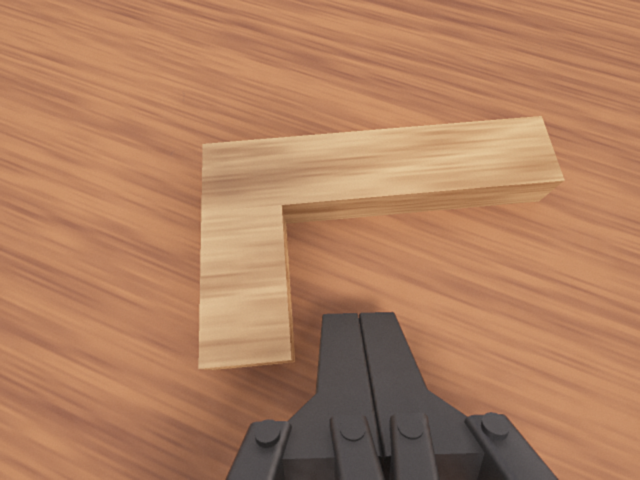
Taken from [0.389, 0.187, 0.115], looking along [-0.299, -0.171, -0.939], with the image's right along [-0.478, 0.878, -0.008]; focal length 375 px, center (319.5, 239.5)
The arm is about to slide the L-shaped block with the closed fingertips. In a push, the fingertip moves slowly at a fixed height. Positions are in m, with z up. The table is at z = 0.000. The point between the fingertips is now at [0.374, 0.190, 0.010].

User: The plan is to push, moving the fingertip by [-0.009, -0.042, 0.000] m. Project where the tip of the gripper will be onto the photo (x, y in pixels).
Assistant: [247, 233]

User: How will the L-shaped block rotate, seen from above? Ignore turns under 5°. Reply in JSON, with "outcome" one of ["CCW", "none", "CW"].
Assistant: {"outcome": "CW"}
